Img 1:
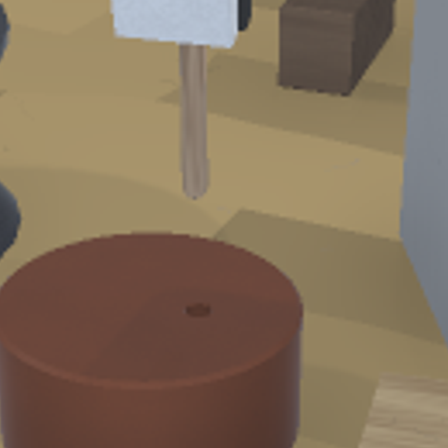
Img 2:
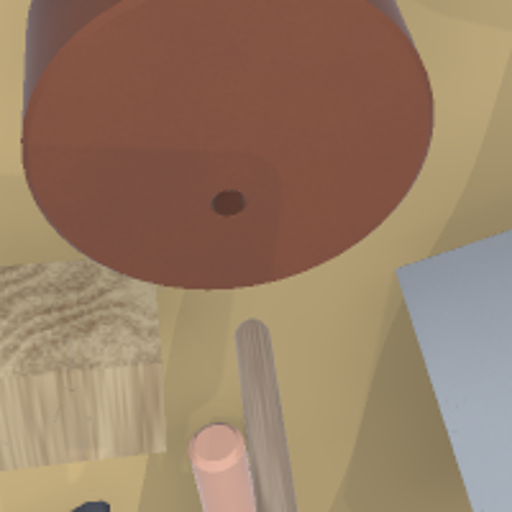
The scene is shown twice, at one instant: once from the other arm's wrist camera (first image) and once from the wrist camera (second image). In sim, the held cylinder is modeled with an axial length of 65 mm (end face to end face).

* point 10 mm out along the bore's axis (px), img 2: [237, 251]
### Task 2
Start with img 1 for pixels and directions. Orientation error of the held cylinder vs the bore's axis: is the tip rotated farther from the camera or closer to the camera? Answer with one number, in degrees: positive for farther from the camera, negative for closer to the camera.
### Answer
1
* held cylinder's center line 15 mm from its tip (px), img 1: [194, 123]
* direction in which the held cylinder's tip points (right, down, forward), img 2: [-0.15, -0.63, 0.76]
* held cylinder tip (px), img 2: [250, 323]
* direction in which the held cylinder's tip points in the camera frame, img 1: [-0.07, 0.83, 0.55]
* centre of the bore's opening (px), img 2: [228, 203]
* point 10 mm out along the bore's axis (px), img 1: [198, 264]
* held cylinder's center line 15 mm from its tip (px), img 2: [263, 416]
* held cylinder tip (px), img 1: [195, 197]
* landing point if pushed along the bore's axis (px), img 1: [195, 309]
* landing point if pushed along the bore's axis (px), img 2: [229, 201]
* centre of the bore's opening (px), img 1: [198, 309]
